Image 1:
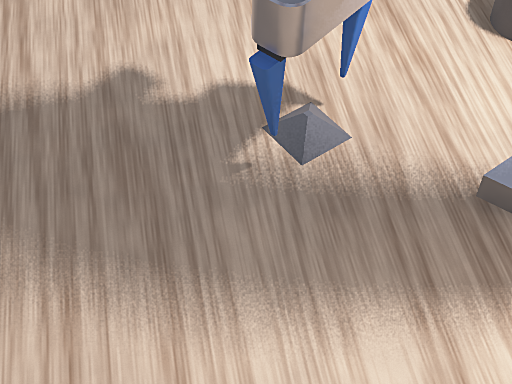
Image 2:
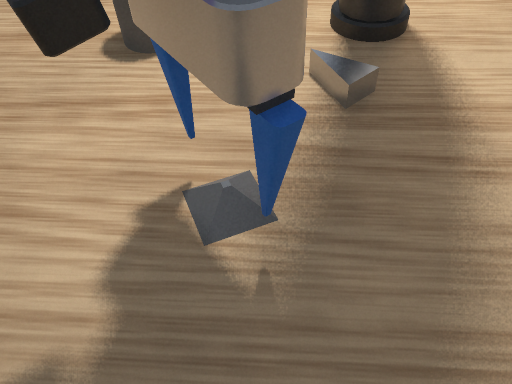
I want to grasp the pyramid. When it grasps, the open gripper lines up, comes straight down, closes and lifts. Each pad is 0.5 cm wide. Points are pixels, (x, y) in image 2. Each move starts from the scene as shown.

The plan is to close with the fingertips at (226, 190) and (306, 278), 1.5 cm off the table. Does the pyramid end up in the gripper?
No.

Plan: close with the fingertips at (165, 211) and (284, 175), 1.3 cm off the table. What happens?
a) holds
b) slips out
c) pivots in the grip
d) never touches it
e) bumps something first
b

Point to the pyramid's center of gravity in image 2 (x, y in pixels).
(227, 199)
